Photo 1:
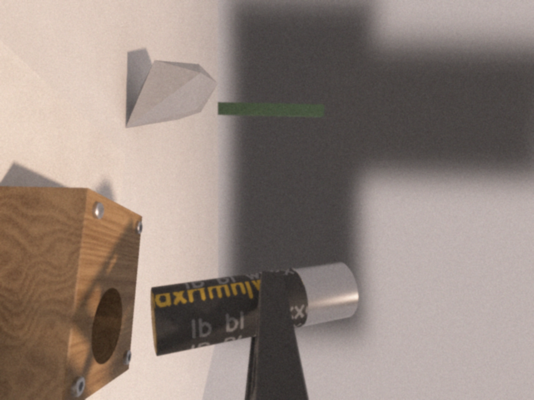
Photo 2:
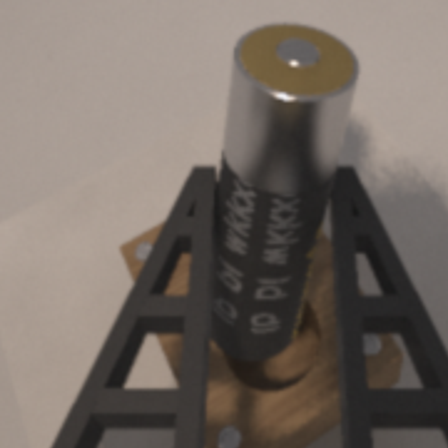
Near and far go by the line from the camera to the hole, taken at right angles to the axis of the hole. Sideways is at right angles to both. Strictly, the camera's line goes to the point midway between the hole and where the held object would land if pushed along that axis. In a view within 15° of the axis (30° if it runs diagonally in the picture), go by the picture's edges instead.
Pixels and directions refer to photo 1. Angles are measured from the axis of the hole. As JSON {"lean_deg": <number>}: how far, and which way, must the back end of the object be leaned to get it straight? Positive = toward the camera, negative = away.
{"lean_deg": 18}

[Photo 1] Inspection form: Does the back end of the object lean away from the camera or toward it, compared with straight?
The back end leans 18° away from the camera.

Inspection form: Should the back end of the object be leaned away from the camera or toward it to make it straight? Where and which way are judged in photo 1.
The back end should be leaned 18° toward the camera.

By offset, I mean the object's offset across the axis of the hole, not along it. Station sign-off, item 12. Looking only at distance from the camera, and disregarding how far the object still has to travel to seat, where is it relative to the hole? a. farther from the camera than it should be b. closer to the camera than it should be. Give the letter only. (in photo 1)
b

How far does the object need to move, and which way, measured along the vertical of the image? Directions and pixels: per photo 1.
1.3 mm toward the bottom

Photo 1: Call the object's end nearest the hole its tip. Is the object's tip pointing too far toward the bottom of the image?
Yes

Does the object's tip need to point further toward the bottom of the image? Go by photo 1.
No
